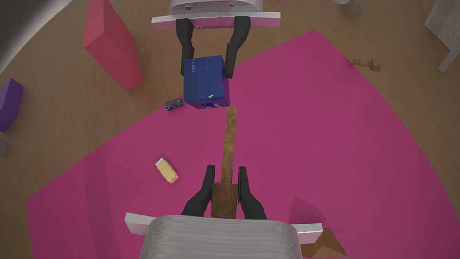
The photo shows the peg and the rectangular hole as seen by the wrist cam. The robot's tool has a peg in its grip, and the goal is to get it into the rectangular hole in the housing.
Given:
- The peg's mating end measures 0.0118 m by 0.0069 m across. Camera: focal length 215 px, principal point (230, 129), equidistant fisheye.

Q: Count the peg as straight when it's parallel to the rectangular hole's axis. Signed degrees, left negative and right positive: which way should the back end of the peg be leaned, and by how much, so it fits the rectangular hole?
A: +7°

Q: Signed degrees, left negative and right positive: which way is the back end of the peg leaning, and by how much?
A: -7°

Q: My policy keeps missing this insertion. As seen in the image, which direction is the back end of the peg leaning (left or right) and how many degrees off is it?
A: Left, 7 degrees

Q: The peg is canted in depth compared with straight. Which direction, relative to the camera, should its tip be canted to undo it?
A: Toward the camera

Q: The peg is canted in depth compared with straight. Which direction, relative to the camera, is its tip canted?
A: Away from the camera

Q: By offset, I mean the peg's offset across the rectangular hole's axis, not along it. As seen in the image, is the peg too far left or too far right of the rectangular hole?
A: Too far right

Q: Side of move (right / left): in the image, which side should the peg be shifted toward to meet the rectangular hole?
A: Left

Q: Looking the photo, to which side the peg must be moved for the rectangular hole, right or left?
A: Left
